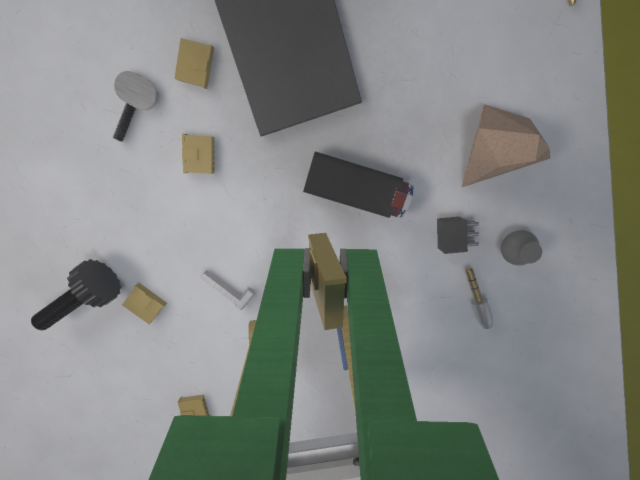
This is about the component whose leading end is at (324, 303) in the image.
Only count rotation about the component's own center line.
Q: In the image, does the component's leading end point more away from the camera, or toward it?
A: Away

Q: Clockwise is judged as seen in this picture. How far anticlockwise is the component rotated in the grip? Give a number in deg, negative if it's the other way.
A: 13
